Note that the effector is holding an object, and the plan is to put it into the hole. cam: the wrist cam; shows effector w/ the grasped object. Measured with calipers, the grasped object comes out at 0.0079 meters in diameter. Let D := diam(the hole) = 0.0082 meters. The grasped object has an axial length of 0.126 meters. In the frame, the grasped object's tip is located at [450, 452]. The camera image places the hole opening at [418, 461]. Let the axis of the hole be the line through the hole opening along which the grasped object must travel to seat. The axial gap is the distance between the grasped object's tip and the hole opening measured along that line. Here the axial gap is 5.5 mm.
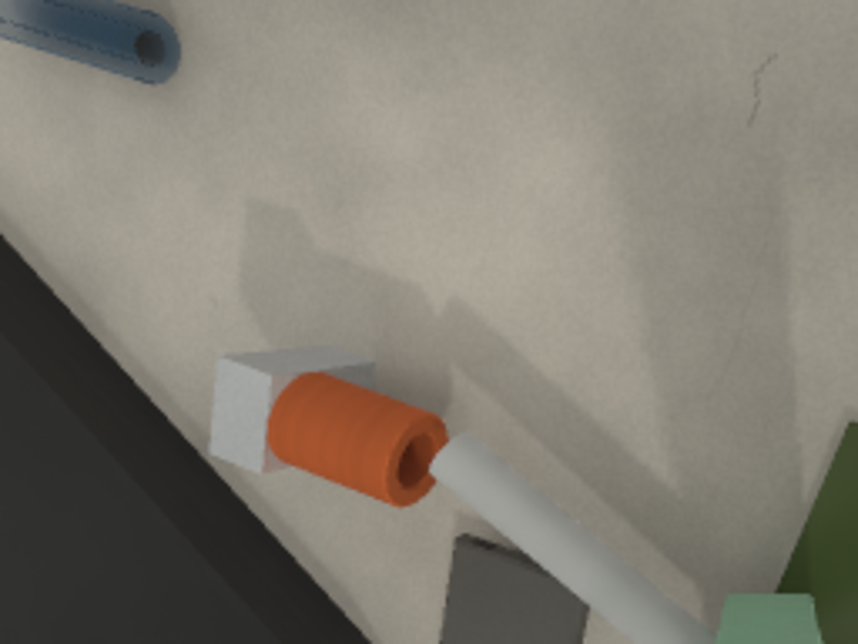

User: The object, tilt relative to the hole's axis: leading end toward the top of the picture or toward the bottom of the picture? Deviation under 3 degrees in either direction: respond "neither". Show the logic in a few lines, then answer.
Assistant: Leading end at [450, 452]
30 mm back along its center line: [615, 589]
If it were straight, that would be at [642, 526]
The difference has a component of 70.5 px toward the bottom of the picture
At about 7.39 px/mm, that's 70.5 / 7.39 = 9.5 mm
Its tail end leans asin(9.5 / 30) = 18° that way, so its leading end points toward the top of the picture
=> Up

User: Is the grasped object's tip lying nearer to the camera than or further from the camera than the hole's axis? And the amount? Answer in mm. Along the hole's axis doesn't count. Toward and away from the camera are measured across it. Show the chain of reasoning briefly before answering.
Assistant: Leading end at [450, 452], hole at [418, 461]
Gap along the axis ≈ 5.5 mm
Pushed straight in, it lands at [416, 440]
Its miss has a component of 10.0 px nearer to the camera
Scale that way ≈ 3.98 px/mm
Offset = 10.0 / 3.98 = 2.5 mm
=> Nearer, 2.5 mm

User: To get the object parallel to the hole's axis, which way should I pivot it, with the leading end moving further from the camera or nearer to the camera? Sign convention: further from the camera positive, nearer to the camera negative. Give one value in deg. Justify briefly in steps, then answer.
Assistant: If it were straight, the object would be seen about 60° from end-on
It's seen about 73° from end-on
Its tail end leans 73 - 60 = 13° further from the camera, so its leading end points nearer to the camera
=> 13
